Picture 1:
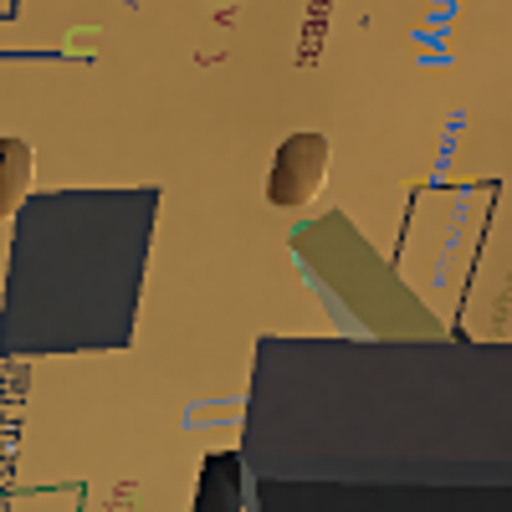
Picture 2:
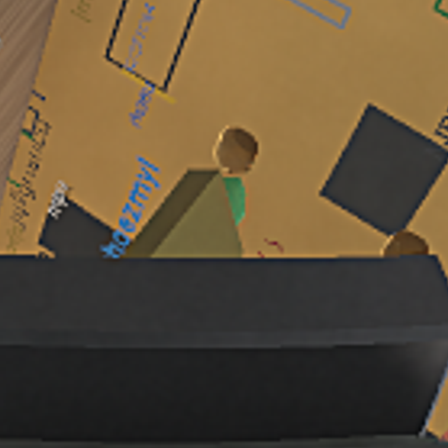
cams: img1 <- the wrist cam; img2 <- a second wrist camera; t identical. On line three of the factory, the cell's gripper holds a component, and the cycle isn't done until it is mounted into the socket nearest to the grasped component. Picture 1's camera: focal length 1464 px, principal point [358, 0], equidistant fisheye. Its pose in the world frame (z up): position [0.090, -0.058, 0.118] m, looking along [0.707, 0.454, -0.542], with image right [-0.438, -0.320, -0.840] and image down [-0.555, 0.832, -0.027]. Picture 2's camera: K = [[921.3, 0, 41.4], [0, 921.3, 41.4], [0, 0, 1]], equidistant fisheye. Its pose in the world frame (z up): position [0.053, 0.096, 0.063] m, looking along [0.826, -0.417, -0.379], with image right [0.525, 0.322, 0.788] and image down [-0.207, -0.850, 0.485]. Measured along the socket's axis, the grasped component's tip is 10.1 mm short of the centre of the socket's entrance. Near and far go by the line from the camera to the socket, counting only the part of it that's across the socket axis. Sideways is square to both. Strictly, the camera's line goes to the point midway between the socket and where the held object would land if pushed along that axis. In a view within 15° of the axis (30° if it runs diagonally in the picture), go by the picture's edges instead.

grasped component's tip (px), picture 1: [304, 236]
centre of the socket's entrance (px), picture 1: [300, 170]
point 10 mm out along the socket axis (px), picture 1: [346, 218]
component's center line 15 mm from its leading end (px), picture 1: [378, 317]
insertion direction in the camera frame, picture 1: [-0.49, -0.39, 0.78]
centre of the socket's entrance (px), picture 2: [235, 151]
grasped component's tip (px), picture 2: [236, 187]
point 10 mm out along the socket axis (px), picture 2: [209, 179]
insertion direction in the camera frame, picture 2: [0.58, -0.36, 0.73]
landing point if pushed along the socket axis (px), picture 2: [262, 157]
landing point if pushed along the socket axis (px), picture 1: [258, 186]
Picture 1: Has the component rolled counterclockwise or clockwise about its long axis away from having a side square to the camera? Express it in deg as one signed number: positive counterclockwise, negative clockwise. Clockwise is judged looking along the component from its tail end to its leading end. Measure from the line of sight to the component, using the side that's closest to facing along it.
-10
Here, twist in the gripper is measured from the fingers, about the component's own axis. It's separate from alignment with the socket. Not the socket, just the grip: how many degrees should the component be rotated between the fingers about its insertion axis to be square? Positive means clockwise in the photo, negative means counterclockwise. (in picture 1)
22°
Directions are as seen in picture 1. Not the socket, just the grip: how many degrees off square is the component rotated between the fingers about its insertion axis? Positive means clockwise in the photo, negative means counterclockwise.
-22°
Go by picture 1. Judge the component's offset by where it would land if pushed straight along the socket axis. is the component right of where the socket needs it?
no
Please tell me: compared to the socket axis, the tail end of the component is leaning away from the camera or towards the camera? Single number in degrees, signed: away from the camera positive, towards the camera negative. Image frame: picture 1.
-2
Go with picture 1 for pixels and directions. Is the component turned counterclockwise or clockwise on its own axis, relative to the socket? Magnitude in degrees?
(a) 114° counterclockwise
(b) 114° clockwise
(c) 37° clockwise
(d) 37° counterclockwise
d
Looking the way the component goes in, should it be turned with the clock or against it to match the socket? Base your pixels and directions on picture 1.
With it
